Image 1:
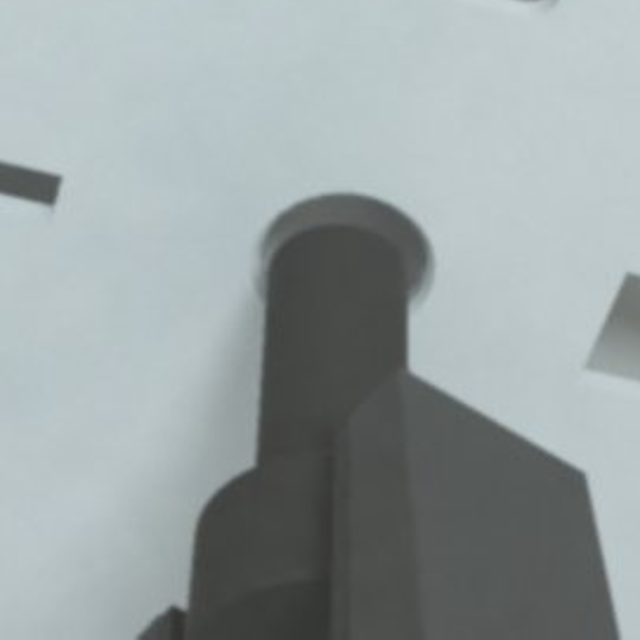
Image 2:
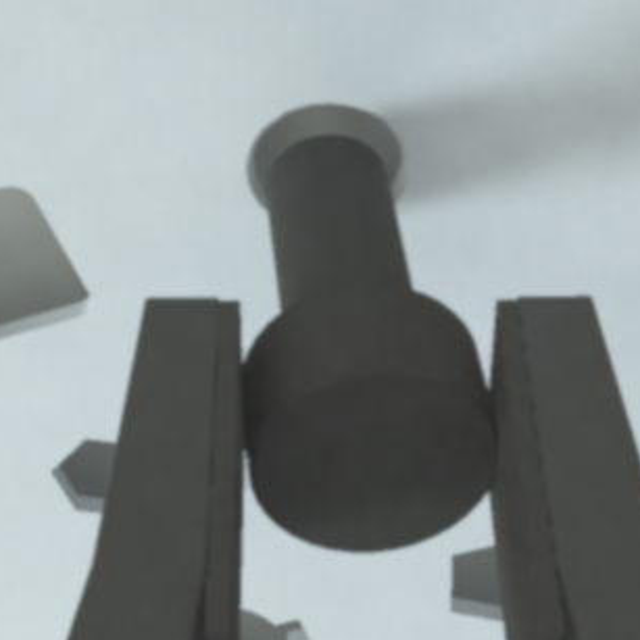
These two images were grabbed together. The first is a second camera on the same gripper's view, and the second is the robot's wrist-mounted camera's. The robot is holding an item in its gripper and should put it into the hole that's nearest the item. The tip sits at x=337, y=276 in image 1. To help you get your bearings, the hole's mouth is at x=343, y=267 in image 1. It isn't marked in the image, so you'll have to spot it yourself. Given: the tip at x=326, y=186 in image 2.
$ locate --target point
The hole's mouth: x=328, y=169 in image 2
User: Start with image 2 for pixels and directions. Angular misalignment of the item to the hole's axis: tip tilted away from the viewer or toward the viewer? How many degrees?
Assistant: Away, 3 deg
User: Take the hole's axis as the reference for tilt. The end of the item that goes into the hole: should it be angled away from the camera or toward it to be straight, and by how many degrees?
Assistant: Toward the camera, 3°
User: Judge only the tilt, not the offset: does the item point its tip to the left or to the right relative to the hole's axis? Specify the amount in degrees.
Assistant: Left, 5 deg
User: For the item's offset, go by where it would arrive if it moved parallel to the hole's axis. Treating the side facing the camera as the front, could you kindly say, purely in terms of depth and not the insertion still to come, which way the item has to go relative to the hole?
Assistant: Toward the front
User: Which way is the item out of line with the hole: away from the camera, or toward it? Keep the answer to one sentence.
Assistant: It is out of line away from the camera.
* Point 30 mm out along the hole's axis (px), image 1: x=340, y=516
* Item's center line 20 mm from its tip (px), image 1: x=333, y=454
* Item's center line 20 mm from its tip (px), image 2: x=349, y=314
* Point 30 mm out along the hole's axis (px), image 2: x=333, y=380
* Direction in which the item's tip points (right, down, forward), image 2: [-0.07, -0.60, 0.80]
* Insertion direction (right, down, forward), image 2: [0.02, -0.64, 0.77]
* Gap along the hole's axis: 2 mm
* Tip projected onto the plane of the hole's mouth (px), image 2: x=326, y=175
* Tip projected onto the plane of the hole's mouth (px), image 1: x=337, y=263
